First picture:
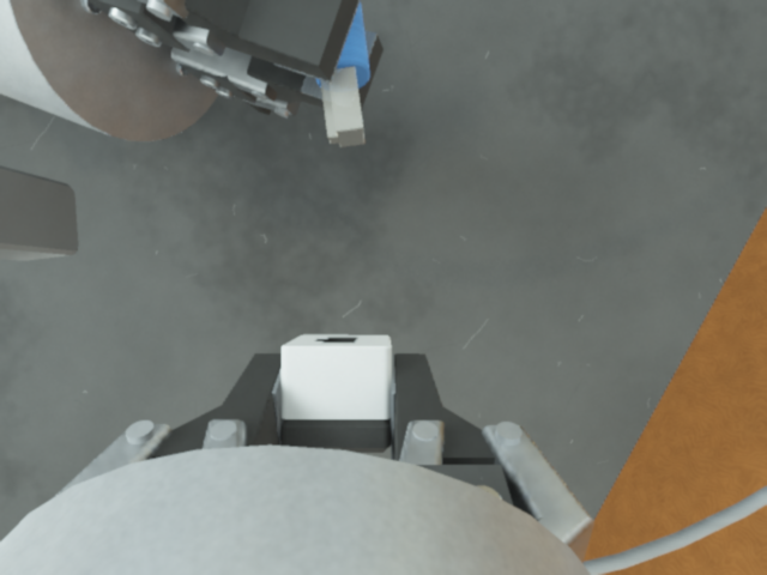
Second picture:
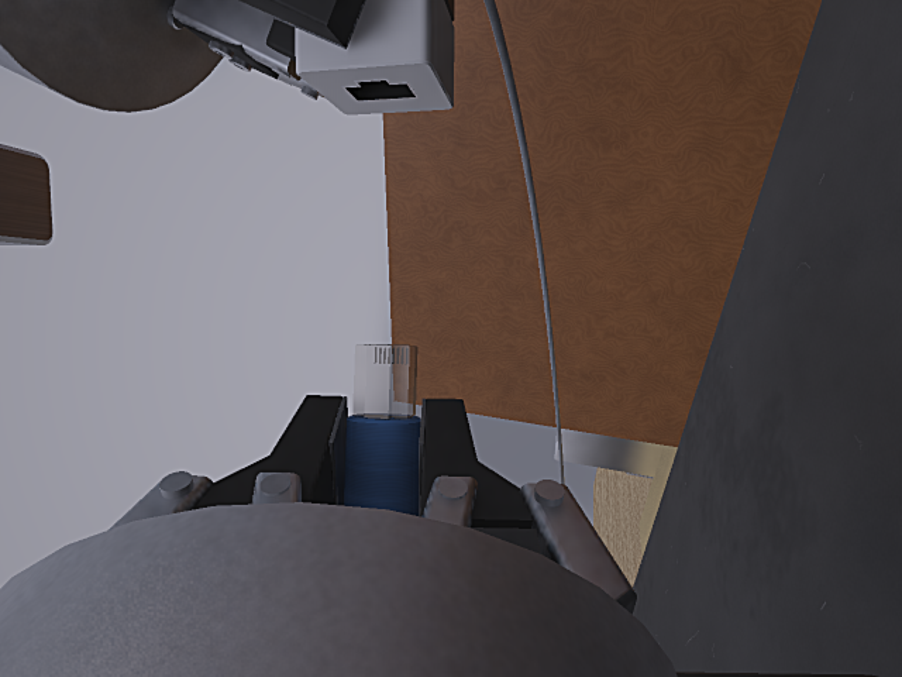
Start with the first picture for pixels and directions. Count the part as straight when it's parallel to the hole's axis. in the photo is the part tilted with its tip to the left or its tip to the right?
right
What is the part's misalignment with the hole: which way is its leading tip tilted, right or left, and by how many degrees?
Right, 8 degrees
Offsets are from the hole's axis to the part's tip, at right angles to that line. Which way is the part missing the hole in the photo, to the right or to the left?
It's missing it to the right.
